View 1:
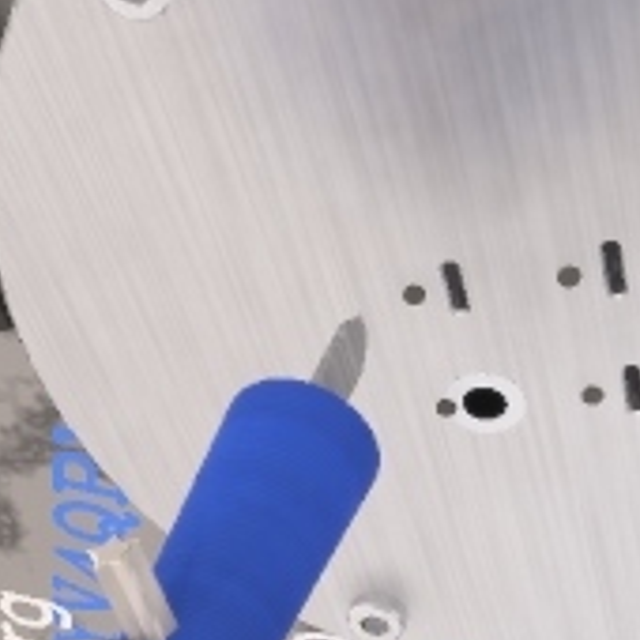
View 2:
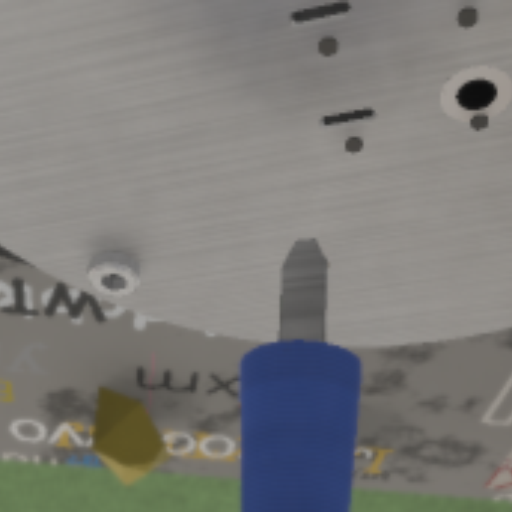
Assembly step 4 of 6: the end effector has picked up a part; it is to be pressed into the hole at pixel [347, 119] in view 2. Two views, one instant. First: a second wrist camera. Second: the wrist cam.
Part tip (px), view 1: [362, 326]
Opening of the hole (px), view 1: [454, 288]
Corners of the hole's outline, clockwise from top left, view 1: [441, 264], [455, 262], [468, 312], [454, 314]
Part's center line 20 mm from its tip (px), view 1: [279, 486]
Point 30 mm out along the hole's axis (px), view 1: [389, 535]
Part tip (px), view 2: [305, 240]
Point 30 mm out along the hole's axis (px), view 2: [347, 362]
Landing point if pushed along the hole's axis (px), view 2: [306, 159]
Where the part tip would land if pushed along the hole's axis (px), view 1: [387, 244]

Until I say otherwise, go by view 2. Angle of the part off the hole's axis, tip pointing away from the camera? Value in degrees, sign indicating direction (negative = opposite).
-8

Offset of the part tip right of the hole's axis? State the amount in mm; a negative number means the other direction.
-5

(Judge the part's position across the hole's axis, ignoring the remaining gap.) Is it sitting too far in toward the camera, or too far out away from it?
Too far out away from it

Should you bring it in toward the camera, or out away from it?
In toward the camera

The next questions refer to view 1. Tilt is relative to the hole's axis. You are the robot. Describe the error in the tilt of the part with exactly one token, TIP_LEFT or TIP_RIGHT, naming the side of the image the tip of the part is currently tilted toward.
TIP_RIGHT

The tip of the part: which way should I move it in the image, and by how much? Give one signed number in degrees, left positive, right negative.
8°
